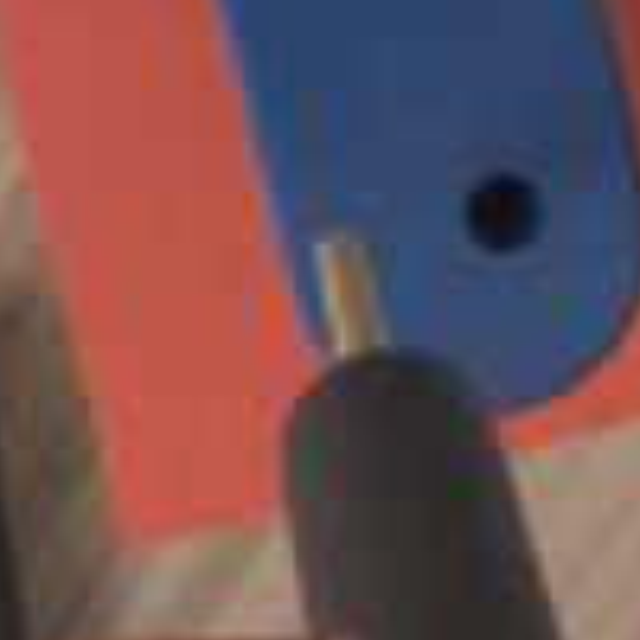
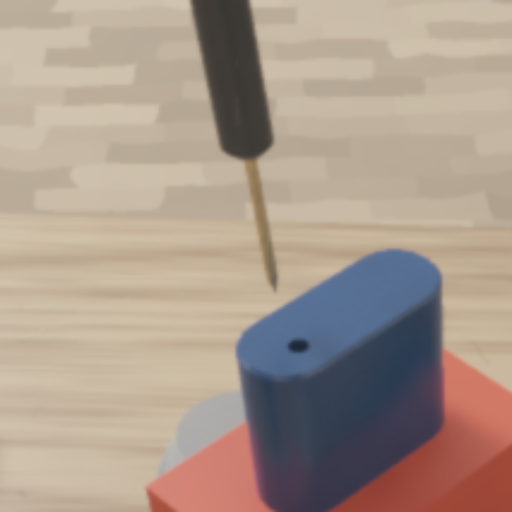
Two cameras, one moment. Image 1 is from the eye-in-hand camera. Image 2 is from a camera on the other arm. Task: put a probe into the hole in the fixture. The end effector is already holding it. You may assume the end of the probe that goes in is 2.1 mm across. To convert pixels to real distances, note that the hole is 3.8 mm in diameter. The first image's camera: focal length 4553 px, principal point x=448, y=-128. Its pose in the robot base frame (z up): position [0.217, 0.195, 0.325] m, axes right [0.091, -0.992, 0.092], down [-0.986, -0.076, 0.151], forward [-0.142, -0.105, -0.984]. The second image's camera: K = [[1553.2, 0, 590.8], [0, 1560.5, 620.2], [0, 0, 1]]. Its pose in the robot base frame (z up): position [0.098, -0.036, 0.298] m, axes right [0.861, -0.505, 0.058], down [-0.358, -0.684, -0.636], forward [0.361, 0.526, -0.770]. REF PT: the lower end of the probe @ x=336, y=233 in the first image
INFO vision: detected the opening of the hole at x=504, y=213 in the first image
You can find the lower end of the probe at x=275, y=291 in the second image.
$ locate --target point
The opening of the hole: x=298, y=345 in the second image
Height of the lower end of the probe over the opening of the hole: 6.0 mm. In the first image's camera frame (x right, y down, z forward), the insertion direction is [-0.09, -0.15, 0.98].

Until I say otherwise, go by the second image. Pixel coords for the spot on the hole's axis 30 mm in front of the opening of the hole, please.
x=282, y=202
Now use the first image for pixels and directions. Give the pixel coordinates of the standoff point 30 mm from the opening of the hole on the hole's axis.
x=580, y=376
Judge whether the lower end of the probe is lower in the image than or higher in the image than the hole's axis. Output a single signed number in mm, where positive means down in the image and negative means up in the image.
-0.6
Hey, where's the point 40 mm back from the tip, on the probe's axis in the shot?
x=407, y=534
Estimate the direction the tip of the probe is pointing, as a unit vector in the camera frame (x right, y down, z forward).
[-0.09, -0.21, 0.97]
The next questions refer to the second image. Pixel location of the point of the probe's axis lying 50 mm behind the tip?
x=226, y=33
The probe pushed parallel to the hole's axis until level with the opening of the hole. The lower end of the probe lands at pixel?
x=278, y=318
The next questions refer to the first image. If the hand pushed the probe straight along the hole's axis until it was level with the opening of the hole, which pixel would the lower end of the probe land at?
x=327, y=204
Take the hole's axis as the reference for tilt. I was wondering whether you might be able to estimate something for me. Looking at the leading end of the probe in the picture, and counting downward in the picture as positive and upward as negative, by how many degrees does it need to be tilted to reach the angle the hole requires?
+3°
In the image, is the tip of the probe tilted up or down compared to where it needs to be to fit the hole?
up
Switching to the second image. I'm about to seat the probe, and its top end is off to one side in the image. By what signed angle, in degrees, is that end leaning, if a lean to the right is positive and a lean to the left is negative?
-3°
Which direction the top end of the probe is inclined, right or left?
It is inclined to the left.
